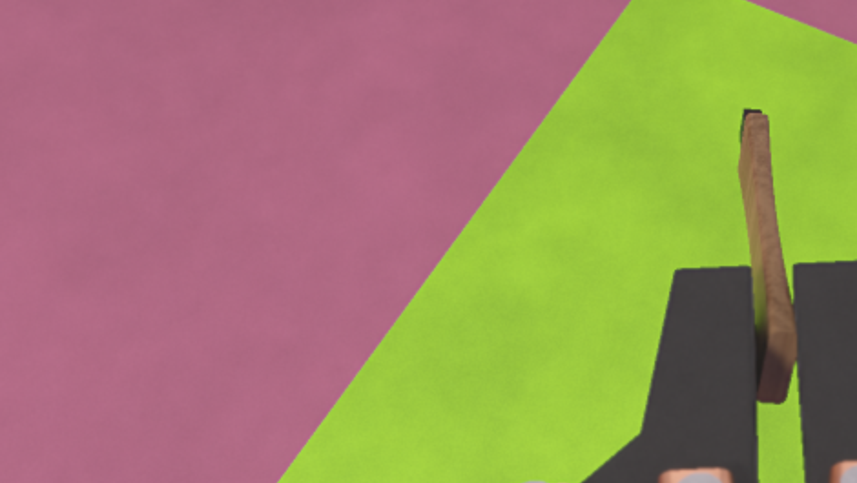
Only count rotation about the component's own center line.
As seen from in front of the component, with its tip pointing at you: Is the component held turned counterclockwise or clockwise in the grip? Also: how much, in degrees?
11° counterclockwise
